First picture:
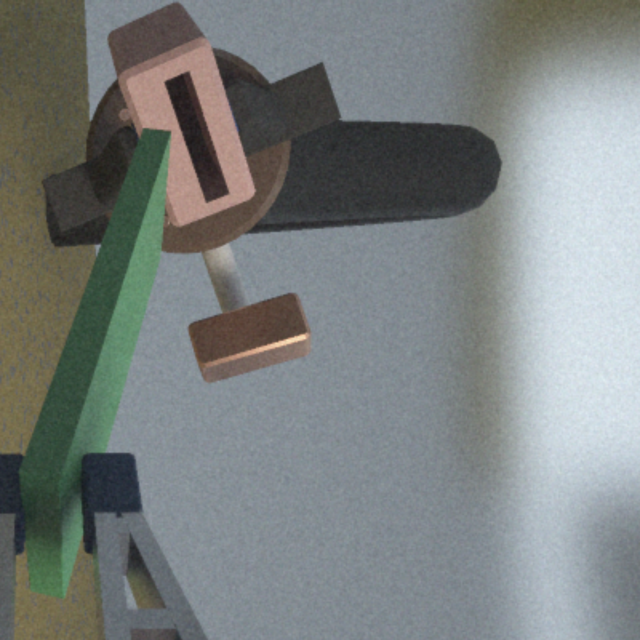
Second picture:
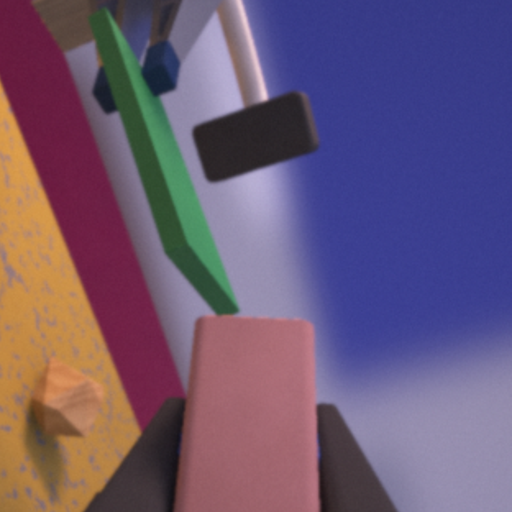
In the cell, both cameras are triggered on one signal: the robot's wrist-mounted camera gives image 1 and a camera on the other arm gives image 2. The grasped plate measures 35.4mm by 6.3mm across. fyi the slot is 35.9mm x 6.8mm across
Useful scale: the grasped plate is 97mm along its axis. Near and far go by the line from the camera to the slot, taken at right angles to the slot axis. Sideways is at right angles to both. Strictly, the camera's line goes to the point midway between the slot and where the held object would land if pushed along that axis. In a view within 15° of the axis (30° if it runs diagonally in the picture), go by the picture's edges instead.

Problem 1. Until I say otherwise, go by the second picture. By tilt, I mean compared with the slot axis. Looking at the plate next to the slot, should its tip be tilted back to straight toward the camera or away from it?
Its tip should be tilted back toward the camera.
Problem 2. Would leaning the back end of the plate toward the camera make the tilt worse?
Yes
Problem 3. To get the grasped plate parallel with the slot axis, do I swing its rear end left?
no
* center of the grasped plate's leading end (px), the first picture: (152, 196)
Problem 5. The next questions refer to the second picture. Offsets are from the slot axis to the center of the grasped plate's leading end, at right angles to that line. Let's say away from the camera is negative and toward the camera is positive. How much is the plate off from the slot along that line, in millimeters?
-4.1 mm
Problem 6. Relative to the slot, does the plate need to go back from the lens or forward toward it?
Forward toward the lens, 4.1 mm.
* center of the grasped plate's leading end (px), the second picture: (206, 285)
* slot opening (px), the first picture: (198, 139)
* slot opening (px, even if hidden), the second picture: (260, 378)
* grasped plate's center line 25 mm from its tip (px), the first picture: (131, 262)
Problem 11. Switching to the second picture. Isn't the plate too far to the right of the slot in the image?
No
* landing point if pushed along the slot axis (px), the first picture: (140, 150)
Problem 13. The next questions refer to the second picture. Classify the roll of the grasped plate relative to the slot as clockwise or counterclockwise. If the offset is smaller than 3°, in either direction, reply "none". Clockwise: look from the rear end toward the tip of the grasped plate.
clockwise
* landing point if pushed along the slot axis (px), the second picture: (196, 384)
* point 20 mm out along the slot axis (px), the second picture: (262, 314)
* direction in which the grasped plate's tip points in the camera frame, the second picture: [0.32, 0.85, -0.42]
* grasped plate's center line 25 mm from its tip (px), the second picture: (182, 217)
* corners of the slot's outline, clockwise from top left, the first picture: (163, 81), (189, 70), (229, 194), (206, 203)
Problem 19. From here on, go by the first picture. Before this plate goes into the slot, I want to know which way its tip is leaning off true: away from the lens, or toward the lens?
Toward the lens
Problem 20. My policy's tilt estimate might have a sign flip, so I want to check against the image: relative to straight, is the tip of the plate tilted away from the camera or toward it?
The tip is tilted toward the camera.
